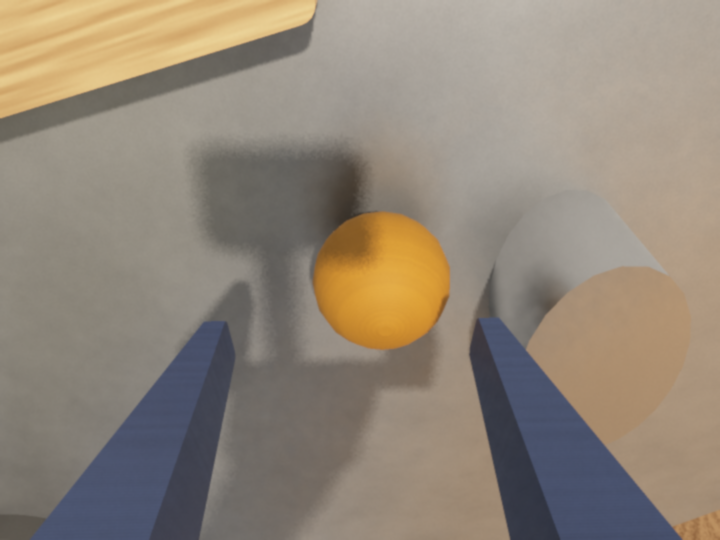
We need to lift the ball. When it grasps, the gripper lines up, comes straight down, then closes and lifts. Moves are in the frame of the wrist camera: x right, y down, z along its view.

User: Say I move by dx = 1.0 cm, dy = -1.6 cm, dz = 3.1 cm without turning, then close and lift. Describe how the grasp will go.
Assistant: It's held firmly, and lifts cleanly.

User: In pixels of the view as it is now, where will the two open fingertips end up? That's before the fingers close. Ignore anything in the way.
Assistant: (285, 277) and (478, 275)

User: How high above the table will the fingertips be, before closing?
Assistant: 3.0 cm
